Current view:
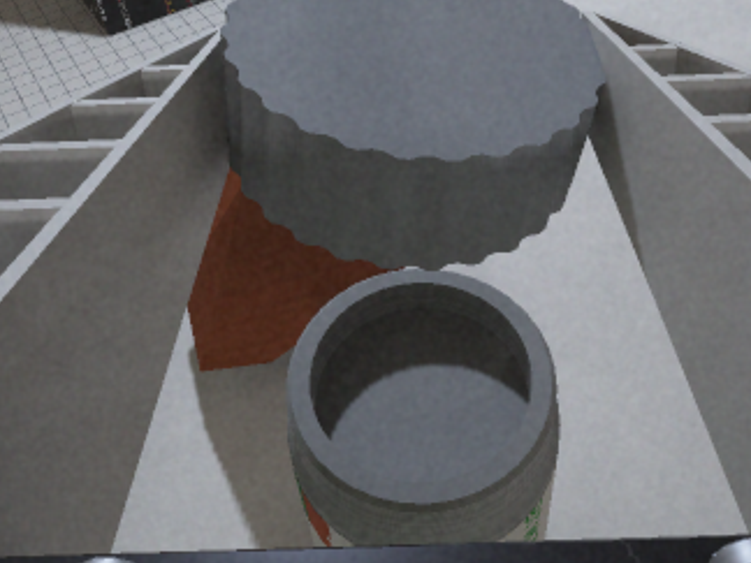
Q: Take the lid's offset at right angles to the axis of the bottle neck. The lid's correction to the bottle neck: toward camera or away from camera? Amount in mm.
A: Toward camera, 15.6 mm.
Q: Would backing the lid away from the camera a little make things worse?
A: Yes
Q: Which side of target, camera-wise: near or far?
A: Far.
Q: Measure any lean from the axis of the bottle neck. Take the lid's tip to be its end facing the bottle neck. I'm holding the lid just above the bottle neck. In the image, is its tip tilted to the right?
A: No
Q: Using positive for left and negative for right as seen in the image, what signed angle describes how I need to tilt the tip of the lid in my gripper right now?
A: -9°
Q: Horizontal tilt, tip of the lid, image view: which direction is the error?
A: Left
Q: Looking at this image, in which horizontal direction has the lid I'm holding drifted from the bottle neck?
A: To the left.
